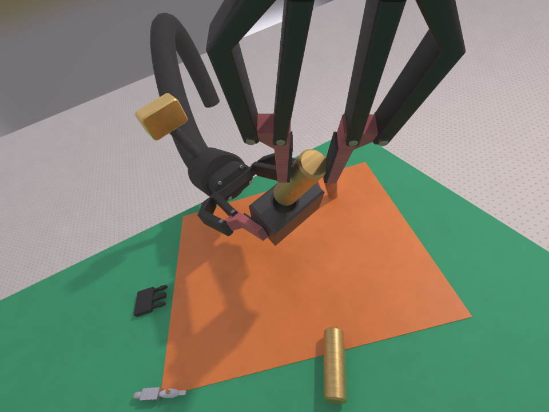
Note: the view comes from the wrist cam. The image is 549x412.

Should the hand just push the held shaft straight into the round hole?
No. Swing the held shaft's rear end 16° left and 5° to the far side, pivoting on its tip. Then push it straight in.

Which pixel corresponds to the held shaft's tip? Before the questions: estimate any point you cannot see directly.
[284, 194]

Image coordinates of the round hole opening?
[284, 200]

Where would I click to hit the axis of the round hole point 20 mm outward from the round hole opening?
[285, 189]

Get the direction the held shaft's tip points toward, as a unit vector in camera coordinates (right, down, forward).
[-0.26, 0.28, 0.92]

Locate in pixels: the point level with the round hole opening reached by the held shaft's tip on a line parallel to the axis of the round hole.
[284, 200]
